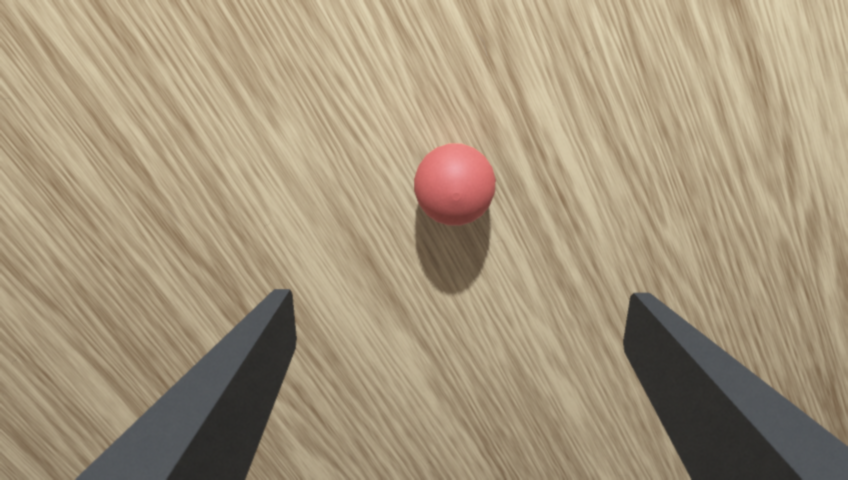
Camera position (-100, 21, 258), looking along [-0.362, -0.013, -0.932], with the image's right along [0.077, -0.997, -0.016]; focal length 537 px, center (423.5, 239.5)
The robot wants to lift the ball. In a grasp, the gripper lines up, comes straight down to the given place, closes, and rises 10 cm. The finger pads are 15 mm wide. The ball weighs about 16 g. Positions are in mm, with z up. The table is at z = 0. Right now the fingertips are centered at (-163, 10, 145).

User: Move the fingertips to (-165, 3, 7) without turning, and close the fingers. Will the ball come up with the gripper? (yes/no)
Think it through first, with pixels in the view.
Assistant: Open fingertips: (377, 179) and (542, 180)
Their height above the table: 7 mm
Way in: clear.
The fingers overlap it by 30 mm from their tips.
Width at the pads: 36 mm
Once gripped, the pads press on it head-on.
Weight: about 16 g
Center of mass: (454, 184), 1 mm horizontally from the middle of where it's gripped
The pads can hold that.
Answer: yes

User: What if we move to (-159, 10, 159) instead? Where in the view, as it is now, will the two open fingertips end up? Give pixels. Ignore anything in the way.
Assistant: (278, 332) and (653, 336)

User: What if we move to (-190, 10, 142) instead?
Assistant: (298, 400) and (600, 404)

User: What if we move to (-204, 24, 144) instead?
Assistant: (242, 445) and (538, 449)

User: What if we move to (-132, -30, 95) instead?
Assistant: (463, 155) and (724, 157)

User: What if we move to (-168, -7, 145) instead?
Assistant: (364, 338) and (691, 342)

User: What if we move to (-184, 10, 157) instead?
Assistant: (282, 421) and (625, 426)

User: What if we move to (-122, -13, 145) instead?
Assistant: (400, 153) and (776, 155)

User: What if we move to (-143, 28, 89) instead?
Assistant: (279, 172) and (525, 174)
